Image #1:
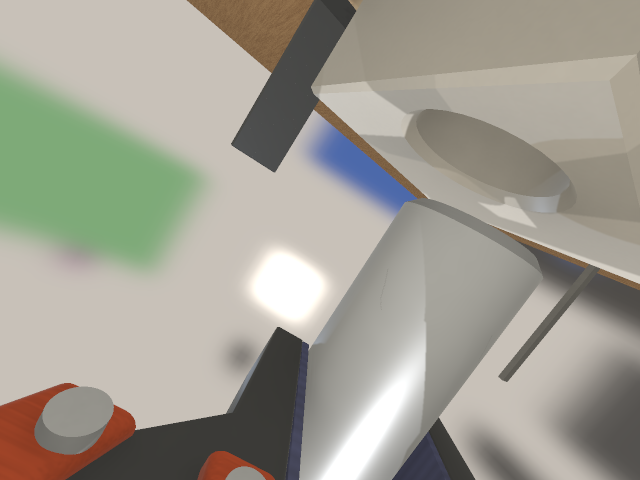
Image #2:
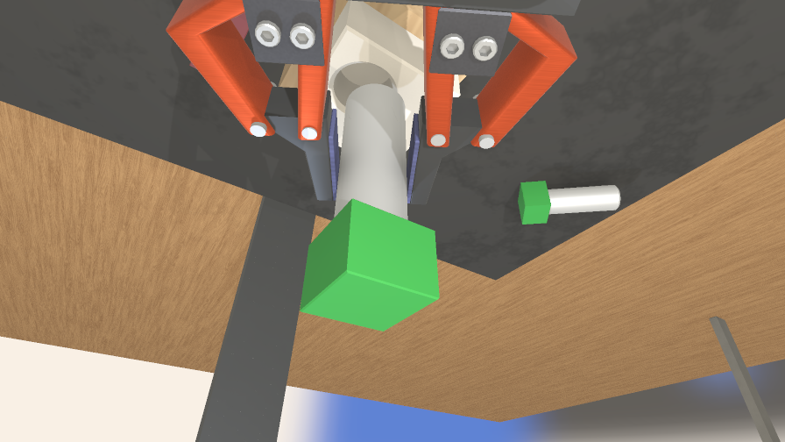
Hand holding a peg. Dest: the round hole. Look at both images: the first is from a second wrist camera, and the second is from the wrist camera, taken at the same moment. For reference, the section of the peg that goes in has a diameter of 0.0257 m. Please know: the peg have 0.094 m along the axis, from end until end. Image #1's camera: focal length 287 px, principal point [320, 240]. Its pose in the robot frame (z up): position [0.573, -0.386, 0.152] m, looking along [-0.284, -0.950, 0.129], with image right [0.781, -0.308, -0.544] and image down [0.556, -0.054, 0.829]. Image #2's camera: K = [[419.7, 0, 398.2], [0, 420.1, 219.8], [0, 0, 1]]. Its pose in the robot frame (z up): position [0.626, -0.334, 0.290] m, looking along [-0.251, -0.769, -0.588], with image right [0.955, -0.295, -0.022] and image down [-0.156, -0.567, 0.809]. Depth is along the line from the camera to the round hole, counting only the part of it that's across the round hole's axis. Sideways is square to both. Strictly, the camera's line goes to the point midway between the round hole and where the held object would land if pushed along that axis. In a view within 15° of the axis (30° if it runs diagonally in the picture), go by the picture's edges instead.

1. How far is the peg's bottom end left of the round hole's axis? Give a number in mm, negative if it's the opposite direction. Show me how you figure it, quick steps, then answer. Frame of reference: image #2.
Tip at [375, 105], round hole at [363, 92]
Gap along the axis ≈ 9.6 mm
Pushed straight in, it lands at [376, 92]
Its miss has a component of 13.7 px right
Scale that way ≈ 2.23 px/mm
Offset = 13.7 / 2.23 = 6.1 mm
=> -6.1
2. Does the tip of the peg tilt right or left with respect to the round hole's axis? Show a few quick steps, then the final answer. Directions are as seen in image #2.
Tip at [375, 105]
50 mm back along its center line: [372, 194]
If it were straight, that would be at [368, 194]
The difference has a component of 3.9 px right
At about 2.74 px/mm, that's 3.9 / 2.74 = 1.4 mm
Its rear end leans asin(1.4 / 50) = 2° that way, so its tip points left
=> left
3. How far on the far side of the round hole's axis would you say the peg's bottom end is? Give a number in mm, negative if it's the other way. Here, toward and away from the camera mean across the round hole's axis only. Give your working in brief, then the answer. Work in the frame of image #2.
Image #2: tip at [375, 105], round hole at [363, 92]
Image #1: tip at [472, 229], round hole at [475, 165]
Let g be the gap along the axis, d the offset away from image #2's camera, and s the offset to the right in image #2
s ≈ 6.1 mm
In image #2 it looks 4.9 mm out along the axis: 0.61 g + 0.79 d - 0.02 s = 4.9
In image #1 it looks 9.6 mm out along the axis: 0.94 g + 0.3 d + 0.14 s = 9.6
Solving: g = 9.7 mm, d = -1.1 mm
=> -1.1
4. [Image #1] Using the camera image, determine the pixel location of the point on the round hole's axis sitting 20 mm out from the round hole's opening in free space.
[410, 257]
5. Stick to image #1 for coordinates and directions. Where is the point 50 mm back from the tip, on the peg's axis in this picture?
[328, 436]
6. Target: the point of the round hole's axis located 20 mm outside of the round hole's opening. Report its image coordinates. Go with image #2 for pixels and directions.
[359, 122]
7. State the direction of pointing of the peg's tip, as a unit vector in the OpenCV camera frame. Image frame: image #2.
[-0.01, -0.81, 0.59]
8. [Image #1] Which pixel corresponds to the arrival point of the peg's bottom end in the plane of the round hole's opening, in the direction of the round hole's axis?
[505, 184]
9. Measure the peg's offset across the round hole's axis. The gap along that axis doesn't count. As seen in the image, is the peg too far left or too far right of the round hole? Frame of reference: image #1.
Too far right
